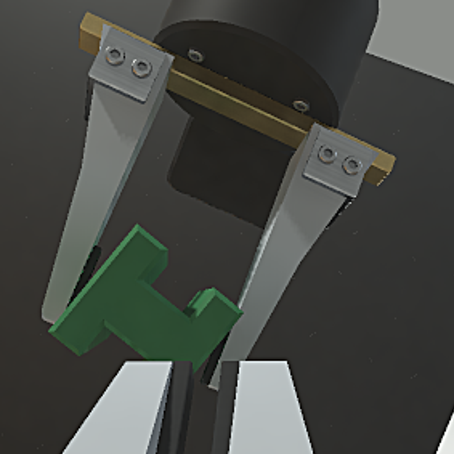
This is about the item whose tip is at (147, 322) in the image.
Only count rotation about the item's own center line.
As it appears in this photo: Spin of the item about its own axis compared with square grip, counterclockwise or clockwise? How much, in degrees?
clockwise, 16.6°

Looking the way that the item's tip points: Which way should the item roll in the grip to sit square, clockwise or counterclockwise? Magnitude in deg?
clockwise, 16.6°

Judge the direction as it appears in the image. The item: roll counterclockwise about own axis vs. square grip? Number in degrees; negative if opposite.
-16.6
